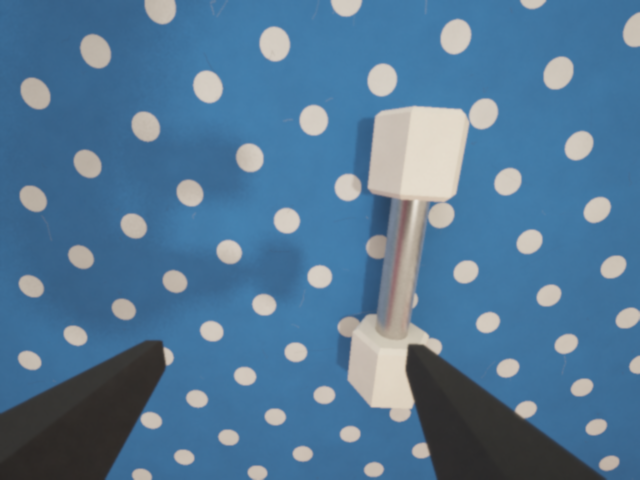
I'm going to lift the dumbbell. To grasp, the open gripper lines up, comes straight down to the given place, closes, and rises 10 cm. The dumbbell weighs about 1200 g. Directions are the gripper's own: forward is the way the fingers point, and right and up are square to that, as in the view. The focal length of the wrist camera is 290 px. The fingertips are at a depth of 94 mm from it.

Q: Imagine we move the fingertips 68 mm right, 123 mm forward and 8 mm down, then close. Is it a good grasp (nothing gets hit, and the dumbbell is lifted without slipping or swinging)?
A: Yes

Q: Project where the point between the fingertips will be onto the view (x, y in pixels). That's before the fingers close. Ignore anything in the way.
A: (396, 256)

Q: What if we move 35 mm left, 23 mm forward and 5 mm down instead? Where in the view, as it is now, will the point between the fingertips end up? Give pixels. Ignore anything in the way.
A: (206, 325)

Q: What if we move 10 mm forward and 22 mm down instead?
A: (289, 387)
